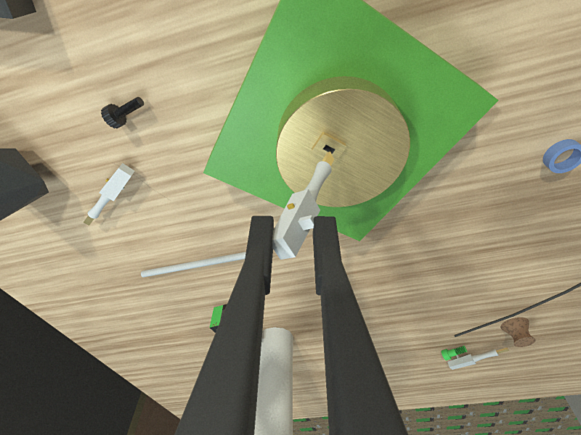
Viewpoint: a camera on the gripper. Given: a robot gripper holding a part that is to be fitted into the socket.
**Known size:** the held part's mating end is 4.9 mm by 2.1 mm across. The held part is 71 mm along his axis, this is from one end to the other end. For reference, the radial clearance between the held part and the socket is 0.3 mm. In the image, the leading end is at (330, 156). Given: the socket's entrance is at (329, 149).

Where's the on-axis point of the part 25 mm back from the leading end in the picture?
(317, 181)
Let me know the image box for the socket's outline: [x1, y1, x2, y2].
[323, 144, 334, 153]
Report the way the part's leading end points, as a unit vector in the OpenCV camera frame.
[0.33, -0.61, 0.72]
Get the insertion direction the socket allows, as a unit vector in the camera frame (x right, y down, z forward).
[0.01, -0.65, 0.76]
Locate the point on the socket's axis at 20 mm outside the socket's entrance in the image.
(332, 169)
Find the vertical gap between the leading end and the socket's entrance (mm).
6.8
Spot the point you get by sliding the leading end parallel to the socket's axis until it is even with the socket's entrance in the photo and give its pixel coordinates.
(329, 149)
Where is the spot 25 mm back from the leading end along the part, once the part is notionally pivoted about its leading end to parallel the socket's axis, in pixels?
(334, 183)
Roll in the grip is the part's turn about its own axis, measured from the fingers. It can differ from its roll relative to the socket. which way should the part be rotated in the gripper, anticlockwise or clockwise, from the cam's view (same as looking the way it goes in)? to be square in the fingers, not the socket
clockwise
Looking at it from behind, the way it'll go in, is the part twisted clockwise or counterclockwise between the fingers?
counterclockwise
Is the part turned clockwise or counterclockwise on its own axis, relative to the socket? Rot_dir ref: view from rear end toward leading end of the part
Clockwise
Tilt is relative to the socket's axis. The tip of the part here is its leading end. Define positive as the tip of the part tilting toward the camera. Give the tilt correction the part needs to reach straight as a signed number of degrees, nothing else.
5
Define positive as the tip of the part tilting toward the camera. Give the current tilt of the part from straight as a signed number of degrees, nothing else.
-5
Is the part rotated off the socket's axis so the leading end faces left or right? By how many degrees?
18° right
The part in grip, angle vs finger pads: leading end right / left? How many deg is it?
19° right
